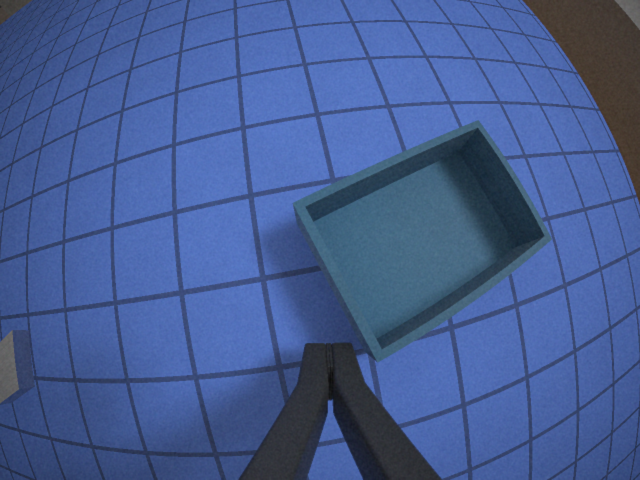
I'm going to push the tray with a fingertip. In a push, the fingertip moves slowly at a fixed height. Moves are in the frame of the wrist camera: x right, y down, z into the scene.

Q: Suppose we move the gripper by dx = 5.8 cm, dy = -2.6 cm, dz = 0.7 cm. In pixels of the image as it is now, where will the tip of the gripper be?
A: [449, 296]

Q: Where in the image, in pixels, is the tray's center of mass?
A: [427, 233]

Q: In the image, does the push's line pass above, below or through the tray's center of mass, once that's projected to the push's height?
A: Below it

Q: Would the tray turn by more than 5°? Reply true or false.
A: true

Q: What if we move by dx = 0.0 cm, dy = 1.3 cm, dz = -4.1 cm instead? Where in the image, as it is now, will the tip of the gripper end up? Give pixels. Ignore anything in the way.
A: [330, 439]

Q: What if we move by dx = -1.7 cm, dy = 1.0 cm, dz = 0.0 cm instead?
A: [290, 378]
